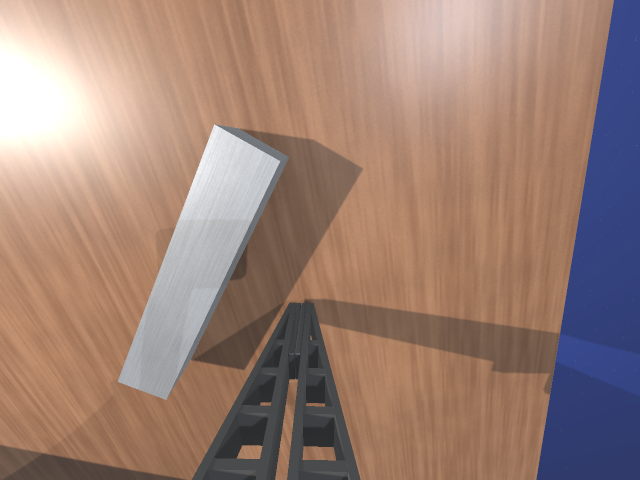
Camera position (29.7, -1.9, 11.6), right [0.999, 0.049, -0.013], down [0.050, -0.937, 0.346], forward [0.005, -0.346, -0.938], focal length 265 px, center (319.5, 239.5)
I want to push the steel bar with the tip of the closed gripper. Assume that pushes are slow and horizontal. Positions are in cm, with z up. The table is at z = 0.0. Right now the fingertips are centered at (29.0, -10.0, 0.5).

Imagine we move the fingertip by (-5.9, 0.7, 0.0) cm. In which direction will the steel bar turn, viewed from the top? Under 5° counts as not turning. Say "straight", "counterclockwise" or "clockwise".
clockwise

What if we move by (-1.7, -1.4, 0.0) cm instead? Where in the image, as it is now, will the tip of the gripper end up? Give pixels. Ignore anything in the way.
(267, 335)
